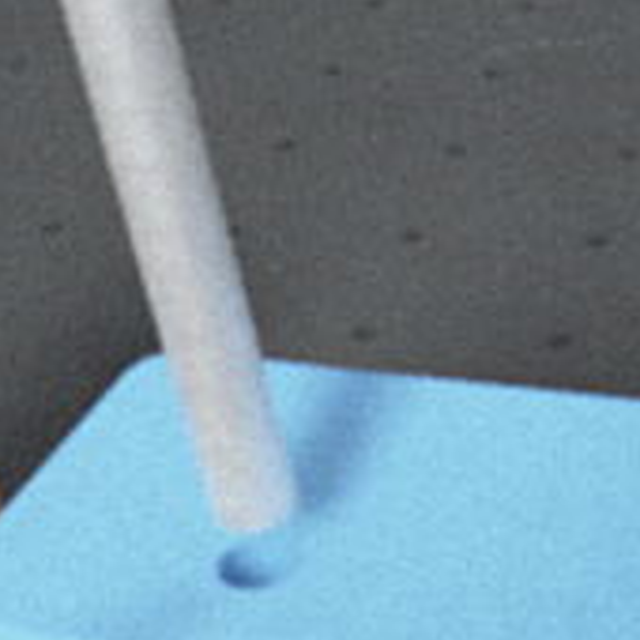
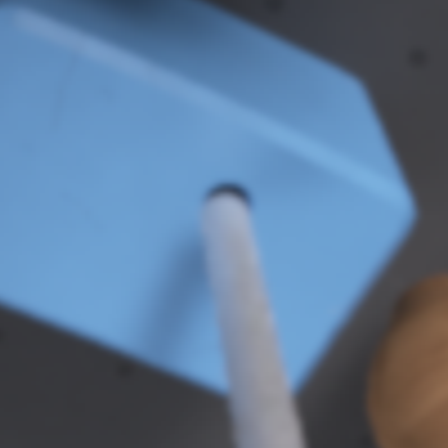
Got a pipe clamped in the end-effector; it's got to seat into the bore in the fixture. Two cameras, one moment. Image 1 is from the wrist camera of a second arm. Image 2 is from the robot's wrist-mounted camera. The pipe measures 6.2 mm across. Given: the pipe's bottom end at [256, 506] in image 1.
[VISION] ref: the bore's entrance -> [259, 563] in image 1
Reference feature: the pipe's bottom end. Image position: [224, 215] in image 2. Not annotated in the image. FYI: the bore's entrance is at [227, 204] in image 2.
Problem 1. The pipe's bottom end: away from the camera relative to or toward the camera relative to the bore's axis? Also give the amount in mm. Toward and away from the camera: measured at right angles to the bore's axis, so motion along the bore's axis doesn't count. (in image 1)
Toward, 1.1 mm
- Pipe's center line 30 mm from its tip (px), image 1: [153, 140]
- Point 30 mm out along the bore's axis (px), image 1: [179, 213]
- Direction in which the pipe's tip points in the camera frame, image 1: [0.07, 0.80, 0.60]
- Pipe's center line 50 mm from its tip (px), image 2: [267, 435]
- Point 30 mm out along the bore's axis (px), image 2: [239, 310]
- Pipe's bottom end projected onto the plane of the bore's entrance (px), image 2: [222, 197]
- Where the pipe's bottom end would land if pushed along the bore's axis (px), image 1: [270, 569]

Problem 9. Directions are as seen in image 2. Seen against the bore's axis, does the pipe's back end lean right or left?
Right
